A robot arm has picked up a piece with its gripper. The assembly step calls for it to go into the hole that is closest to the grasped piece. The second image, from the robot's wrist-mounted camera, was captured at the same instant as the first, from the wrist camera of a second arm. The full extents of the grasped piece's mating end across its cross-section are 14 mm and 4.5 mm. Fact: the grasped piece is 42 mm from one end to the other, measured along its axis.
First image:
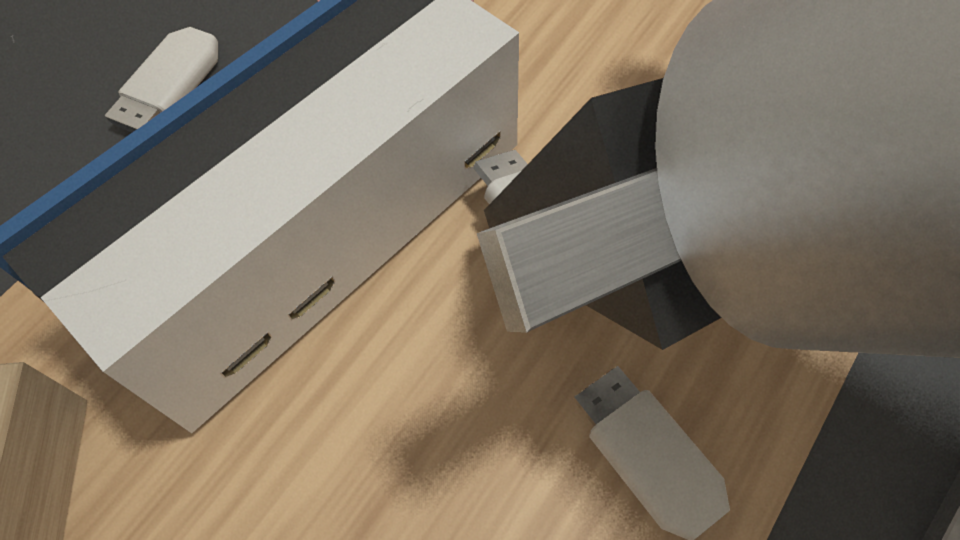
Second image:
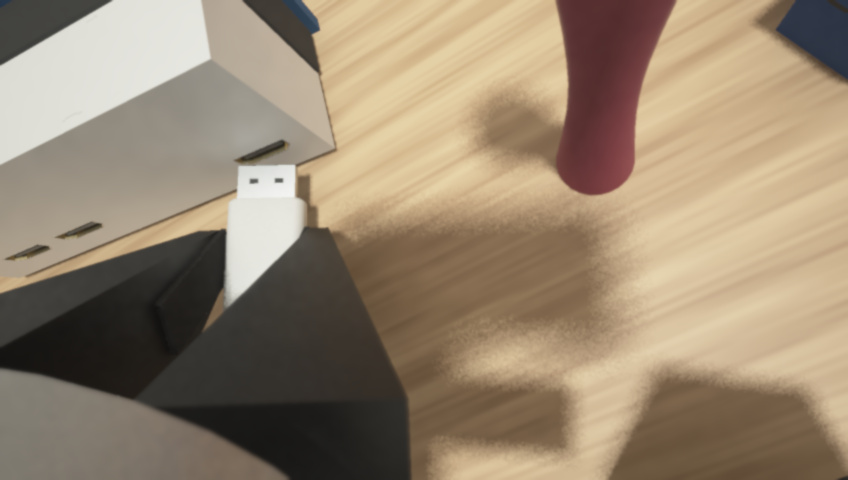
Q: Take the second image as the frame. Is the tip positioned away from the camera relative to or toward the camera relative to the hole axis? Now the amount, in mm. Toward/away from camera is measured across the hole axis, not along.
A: 0.8 mm away
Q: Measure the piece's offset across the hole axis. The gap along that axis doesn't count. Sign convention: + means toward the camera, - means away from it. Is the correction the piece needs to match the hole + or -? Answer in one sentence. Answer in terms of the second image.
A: The correction is +.
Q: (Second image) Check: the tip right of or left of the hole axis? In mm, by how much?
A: 0.8 mm right
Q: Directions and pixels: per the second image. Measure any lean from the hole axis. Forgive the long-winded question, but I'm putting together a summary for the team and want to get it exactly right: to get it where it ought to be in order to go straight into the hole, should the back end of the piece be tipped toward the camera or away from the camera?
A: Toward
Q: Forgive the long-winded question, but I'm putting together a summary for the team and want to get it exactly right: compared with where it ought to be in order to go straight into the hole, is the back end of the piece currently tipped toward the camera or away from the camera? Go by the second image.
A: Away
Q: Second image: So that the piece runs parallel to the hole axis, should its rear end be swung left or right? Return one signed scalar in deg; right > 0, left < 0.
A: 12
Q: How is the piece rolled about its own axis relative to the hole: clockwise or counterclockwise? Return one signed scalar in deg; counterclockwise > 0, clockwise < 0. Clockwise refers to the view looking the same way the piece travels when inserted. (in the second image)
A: -19
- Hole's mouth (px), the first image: x=482, y=151
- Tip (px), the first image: x=493, y=160
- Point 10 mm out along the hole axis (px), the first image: x=508, y=171
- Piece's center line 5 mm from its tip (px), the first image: x=503, y=172
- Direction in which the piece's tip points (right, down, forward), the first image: [-0.55, -0.73, 0.42]
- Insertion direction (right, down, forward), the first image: [-0.72, -0.60, 0.34]
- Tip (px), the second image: x=269, y=167
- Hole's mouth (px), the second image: x=263, y=153
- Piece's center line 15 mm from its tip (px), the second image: x=267, y=225
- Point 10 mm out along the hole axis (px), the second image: x=270, y=189
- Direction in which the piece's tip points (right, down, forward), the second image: [-0.03, -0.98, 0.20]
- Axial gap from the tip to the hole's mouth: 3.8 mm
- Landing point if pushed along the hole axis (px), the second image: x=267, y=154
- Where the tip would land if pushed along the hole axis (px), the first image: x=483, y=153
